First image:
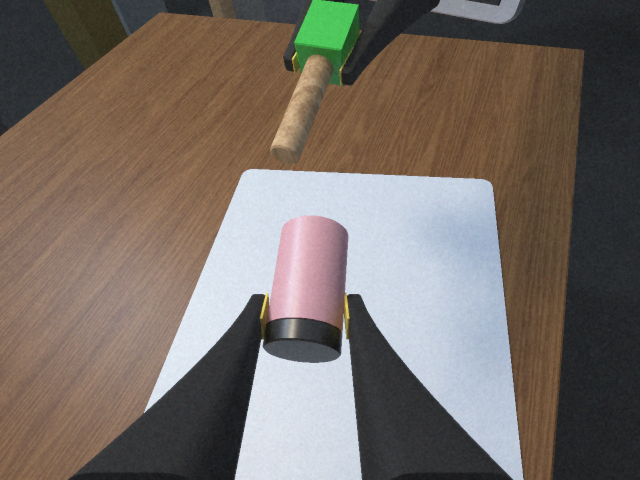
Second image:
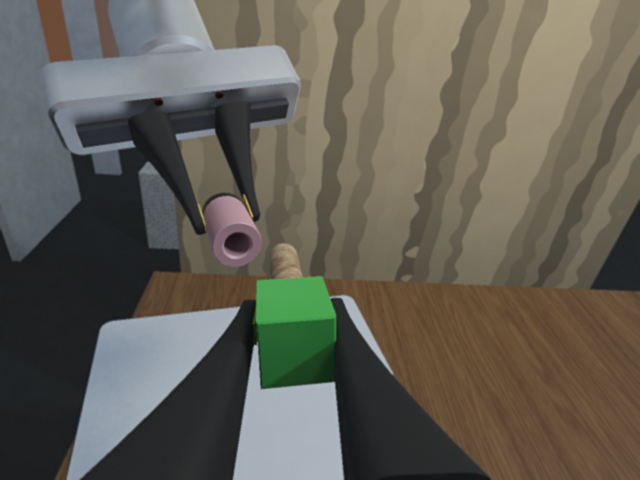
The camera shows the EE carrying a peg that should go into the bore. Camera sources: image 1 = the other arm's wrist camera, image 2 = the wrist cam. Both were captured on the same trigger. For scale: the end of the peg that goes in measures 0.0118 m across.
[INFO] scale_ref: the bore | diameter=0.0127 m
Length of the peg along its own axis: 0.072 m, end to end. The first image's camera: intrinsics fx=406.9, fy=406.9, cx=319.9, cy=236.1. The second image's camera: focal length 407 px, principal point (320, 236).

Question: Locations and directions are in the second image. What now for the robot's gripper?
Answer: Swing the peg's tail end 9° to the right and 13° away from the viewer, pivoting on its tip. Move the peg 16 mm to the left and 2 mm away from the viewer. Then push it straight in.
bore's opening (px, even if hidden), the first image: (315, 233)
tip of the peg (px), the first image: (284, 156)
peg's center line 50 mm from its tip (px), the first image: (322, 59)
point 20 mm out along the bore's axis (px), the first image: (320, 189)
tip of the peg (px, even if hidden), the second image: (283, 256)
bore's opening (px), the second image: (237, 245)
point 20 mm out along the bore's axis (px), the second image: (246, 265)
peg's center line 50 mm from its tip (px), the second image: (291, 312)
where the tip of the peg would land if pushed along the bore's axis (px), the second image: (265, 227)
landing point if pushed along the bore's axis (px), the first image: (272, 220)
